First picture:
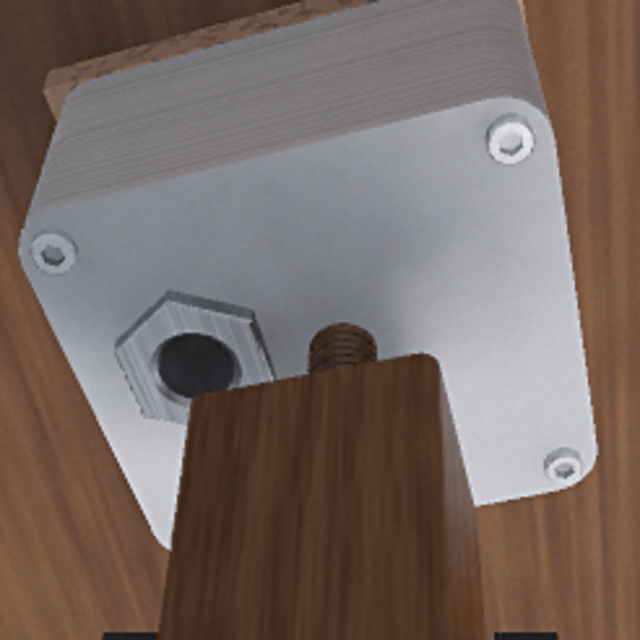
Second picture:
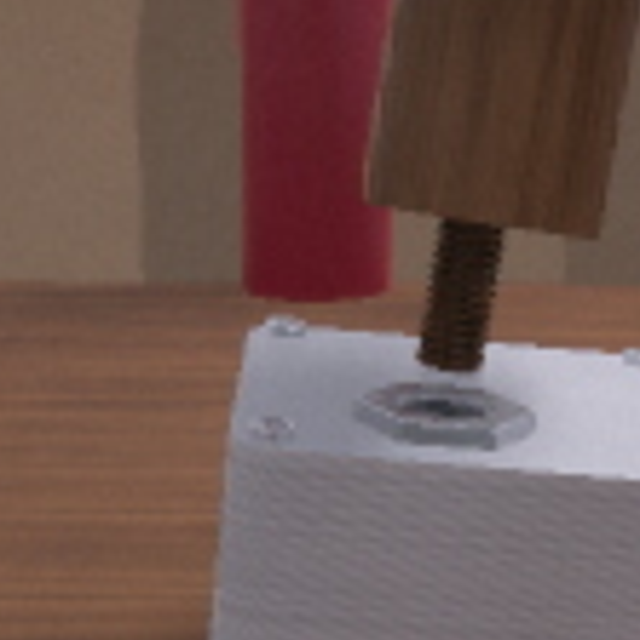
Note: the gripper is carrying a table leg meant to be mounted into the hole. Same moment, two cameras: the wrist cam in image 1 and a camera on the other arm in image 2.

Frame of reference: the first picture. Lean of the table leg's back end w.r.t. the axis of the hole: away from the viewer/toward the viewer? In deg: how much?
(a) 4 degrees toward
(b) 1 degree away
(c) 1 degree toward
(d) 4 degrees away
d

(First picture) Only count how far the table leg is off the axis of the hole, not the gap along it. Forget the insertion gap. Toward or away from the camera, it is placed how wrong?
Too much toward the camera

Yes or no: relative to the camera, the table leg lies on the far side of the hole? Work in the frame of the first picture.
No

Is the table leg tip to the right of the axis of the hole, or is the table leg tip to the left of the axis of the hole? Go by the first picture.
Right

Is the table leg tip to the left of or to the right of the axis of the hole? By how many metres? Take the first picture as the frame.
Right, 0.0209 m
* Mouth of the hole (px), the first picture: (195, 371)
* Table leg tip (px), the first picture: (343, 349)
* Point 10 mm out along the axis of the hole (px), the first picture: (190, 414)
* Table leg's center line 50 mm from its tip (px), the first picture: (335, 622)
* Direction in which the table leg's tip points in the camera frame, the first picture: [0.02, -0.78, 0.63]
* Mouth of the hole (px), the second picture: (445, 403)
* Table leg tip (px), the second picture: (448, 363)
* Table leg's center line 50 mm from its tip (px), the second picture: (509, 16)
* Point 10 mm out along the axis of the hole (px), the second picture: (453, 329)
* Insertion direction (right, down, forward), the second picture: [-0.10, 0.99, 0.12]
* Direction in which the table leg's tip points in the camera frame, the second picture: [-0.17, 0.97, 0.16]
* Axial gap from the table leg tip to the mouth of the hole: 0.0005 m
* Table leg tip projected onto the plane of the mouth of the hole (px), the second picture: (447, 367)
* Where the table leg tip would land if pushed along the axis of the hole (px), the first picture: (343, 347)
